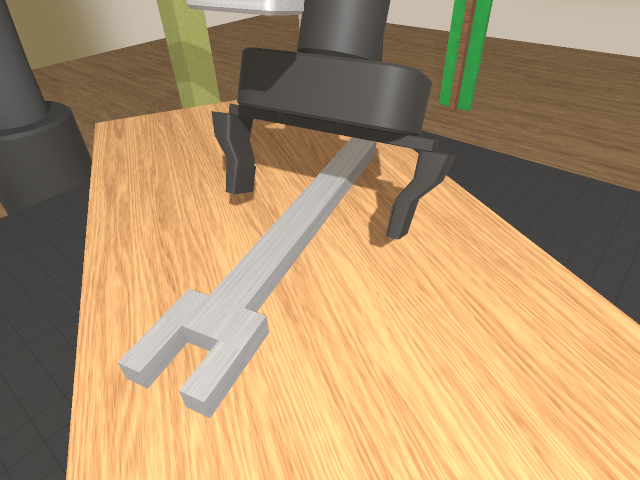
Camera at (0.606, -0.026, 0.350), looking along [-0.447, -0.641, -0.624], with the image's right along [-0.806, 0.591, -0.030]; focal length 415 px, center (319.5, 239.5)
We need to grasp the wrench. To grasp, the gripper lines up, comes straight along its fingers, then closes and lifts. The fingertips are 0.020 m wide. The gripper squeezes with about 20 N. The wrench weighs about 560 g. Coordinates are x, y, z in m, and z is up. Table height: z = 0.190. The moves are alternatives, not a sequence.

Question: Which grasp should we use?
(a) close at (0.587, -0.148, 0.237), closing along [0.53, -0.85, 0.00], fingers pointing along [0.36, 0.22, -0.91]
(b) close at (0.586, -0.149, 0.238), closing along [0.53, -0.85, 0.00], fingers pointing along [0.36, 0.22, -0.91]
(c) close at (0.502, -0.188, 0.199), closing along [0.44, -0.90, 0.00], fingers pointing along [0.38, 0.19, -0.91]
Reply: (c)
